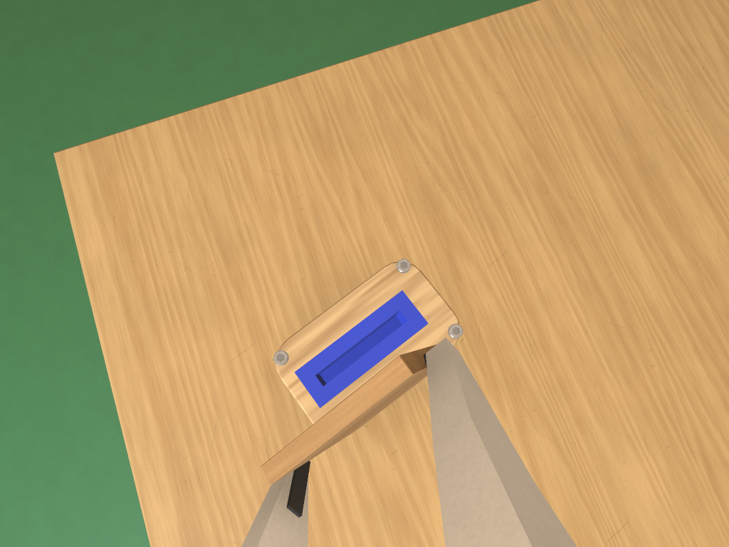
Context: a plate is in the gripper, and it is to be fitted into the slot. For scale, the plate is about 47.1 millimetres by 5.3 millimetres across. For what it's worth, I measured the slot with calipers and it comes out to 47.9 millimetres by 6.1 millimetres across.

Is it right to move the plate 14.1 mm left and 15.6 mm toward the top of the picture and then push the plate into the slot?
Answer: No. Tilt the plate's top 21° right and 6° toward the top of the picture, pivoting on its lower end. Then make that move, and guide it straight in.
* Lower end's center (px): (401,386)
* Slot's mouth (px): (362,347)
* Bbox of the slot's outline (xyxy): [315, 310, 408, 386]
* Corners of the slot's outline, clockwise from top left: (315,375), (399,310), (408,320), (323,386)
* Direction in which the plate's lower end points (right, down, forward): [0.35, 0.09, 0.93]
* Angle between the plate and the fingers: 31°
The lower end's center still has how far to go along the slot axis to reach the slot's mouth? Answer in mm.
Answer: Hard to tell from nearly end-on: about 17 to 39 mm. A side view would help.
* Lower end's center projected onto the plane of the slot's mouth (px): (394,383)
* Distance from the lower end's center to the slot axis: 21.1 mm
